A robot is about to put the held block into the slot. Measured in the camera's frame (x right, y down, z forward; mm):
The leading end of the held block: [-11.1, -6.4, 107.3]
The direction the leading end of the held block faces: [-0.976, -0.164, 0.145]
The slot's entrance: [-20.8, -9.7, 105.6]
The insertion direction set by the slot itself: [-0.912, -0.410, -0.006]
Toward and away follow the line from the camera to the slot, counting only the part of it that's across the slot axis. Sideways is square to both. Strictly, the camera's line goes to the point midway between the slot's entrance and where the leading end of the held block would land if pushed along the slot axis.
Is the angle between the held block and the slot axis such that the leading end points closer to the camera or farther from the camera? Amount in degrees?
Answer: farther, 9°
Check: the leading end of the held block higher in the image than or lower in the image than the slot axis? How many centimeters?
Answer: higher, 0.1 cm
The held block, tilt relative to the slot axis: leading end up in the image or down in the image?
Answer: down
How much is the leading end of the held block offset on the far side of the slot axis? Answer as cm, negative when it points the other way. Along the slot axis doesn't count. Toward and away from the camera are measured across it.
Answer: 0.2
